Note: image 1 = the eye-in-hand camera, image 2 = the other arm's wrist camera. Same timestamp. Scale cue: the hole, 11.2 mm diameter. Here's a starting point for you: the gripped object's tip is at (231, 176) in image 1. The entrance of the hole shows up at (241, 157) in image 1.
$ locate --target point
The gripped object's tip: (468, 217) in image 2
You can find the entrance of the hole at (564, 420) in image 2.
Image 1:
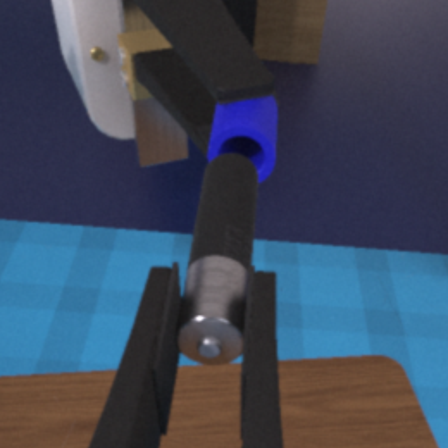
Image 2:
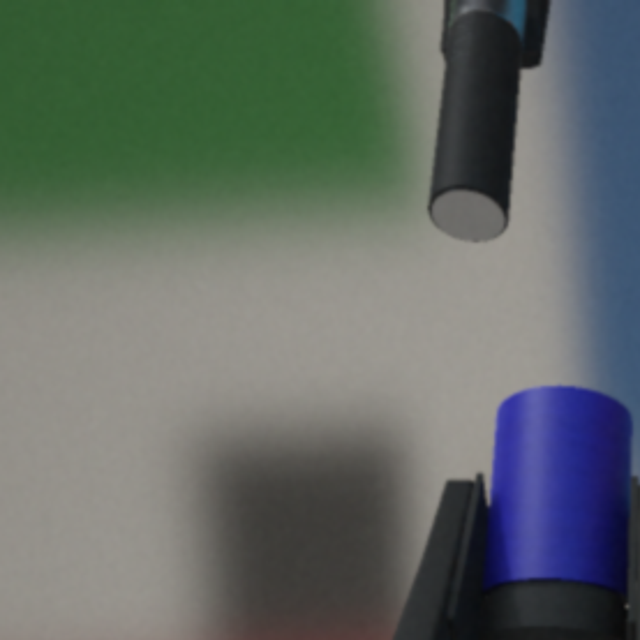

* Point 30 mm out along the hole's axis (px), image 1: (232, 235)
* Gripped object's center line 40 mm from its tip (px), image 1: (212, 324)
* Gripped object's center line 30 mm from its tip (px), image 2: (485, 45)
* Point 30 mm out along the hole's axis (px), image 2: (575, 216)
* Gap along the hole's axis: 29.4 mm
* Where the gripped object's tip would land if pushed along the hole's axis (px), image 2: (448, 417)
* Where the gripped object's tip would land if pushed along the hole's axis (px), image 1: (241, 102)
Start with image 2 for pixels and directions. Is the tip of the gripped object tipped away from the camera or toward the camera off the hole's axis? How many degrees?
0 degrees
